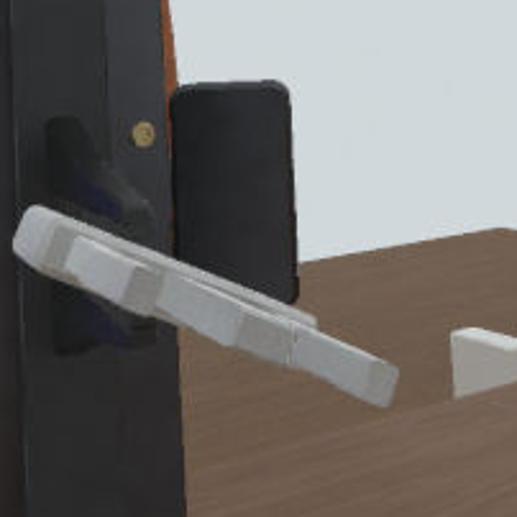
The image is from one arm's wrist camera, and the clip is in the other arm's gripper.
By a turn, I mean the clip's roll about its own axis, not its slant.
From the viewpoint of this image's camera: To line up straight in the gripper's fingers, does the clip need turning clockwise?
No
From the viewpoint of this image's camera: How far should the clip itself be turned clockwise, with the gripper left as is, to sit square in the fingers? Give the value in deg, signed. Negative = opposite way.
-26.1
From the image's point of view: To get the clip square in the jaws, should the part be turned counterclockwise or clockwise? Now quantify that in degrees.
26.1° counterclockwise
